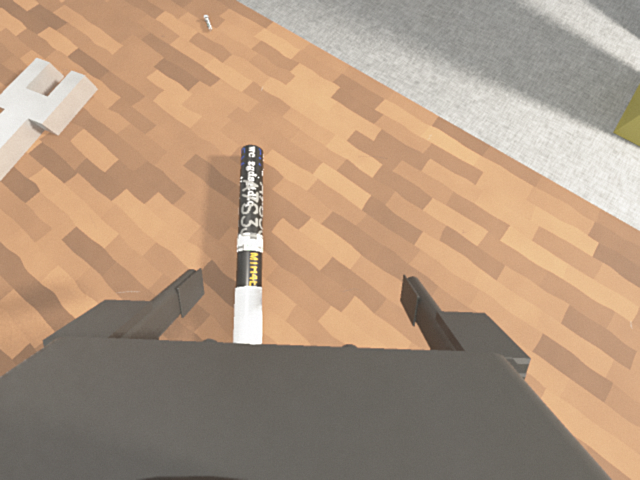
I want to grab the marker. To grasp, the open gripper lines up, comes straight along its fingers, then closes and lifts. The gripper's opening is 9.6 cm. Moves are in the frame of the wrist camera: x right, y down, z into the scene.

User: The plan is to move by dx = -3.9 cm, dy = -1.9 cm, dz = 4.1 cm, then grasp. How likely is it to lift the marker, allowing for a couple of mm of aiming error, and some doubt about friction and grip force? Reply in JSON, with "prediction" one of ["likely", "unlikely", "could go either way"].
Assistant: {"prediction": "likely"}

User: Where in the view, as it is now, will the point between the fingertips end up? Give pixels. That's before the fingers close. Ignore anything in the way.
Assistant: (245, 243)

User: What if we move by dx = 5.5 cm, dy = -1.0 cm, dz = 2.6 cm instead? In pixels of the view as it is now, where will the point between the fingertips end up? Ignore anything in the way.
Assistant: (399, 259)

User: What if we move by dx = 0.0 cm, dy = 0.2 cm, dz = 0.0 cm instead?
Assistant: (301, 289)
